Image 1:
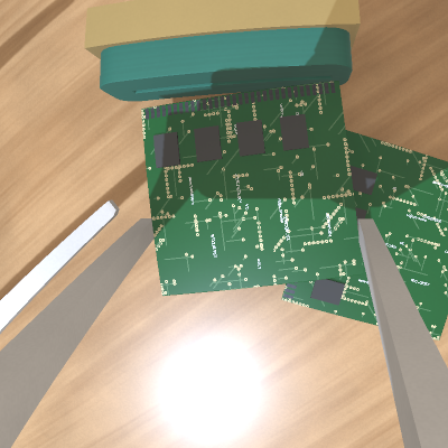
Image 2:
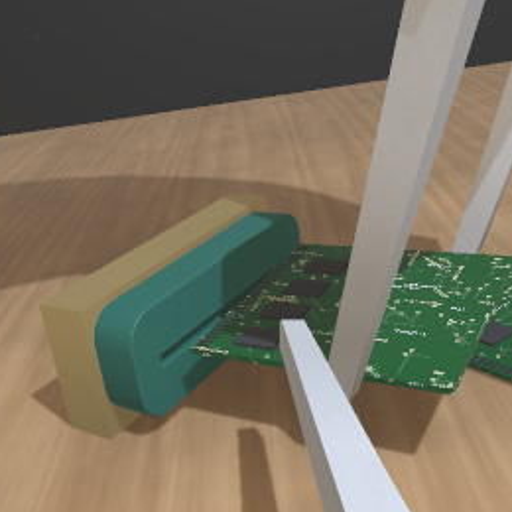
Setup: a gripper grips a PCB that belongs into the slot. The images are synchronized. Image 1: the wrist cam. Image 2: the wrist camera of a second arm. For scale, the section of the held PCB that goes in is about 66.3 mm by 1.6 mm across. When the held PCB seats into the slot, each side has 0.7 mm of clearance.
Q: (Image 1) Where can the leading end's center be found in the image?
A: (237, 93)
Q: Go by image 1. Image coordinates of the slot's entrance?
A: (230, 83)
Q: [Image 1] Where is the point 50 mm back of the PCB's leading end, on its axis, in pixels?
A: (255, 246)
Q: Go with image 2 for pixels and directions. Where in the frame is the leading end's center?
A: (252, 292)
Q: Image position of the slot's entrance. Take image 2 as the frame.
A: (234, 303)
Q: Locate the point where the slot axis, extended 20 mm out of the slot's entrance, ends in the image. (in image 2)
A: (297, 313)
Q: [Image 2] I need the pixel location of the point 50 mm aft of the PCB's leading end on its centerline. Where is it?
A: (433, 310)
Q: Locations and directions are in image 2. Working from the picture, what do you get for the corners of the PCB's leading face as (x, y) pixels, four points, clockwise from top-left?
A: (193, 345), (298, 245), (299, 249), (194, 351)
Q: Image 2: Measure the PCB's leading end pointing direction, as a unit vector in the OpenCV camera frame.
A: [-0.84, -0.09, 0.53]
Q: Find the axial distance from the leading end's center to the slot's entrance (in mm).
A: 4.6 mm
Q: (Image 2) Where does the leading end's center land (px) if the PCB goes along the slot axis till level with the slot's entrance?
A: (238, 290)
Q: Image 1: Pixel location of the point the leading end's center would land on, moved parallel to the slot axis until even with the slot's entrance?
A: (237, 80)
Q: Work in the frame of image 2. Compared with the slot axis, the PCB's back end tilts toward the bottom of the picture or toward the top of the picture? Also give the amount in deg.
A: up, 2°
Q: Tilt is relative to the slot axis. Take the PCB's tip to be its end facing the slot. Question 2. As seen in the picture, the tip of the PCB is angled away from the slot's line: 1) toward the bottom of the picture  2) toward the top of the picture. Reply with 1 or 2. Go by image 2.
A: 1
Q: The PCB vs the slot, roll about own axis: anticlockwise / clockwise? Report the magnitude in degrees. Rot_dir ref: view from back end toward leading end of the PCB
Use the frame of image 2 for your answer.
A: anticlockwise, 1°
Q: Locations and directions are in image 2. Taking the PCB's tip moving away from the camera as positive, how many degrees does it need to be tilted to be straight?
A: 3°
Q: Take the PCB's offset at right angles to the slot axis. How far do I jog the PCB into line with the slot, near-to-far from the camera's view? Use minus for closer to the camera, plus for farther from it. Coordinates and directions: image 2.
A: -1.0 mm
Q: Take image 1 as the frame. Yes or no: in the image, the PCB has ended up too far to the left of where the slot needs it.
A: No
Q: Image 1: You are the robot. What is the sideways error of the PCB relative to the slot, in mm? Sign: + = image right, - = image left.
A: +2.4 mm
